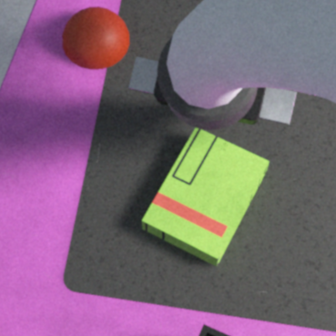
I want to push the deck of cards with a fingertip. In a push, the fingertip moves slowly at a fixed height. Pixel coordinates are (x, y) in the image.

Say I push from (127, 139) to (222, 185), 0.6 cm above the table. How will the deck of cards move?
It slides, and turns clockwise by about 30° (seen from above).

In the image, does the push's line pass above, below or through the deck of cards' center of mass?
Above it
